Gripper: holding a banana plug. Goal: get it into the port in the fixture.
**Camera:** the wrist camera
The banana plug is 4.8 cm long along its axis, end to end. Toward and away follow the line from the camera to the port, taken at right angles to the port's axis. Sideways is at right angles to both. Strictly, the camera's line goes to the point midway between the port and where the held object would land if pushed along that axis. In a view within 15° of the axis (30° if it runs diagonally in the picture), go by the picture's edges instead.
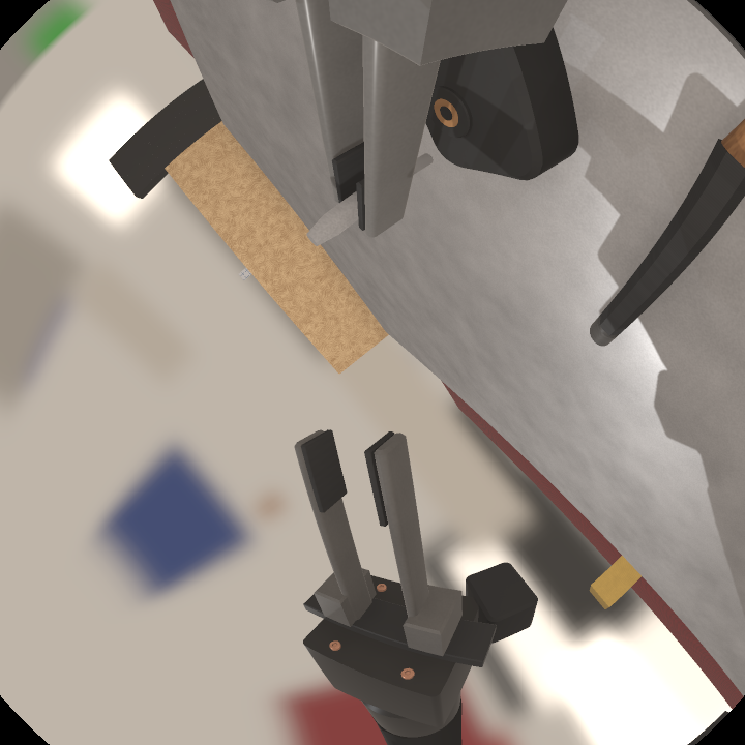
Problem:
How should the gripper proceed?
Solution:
Swing the banana plug's tail end 5 degrees to the far side, pivoting on its leading end. Move the banana plug 1.00 cm toward the top of the picture and 2.04 cm to the near side. Then guide it straight in.
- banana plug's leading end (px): [429, 157]
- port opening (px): [446, 113]
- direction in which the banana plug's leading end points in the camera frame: [0.74, -0.67, 0.04]
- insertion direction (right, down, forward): [0.78, -0.62, -0.03]
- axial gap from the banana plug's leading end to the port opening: 0.03 cm
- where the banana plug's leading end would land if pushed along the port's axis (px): [430, 157]
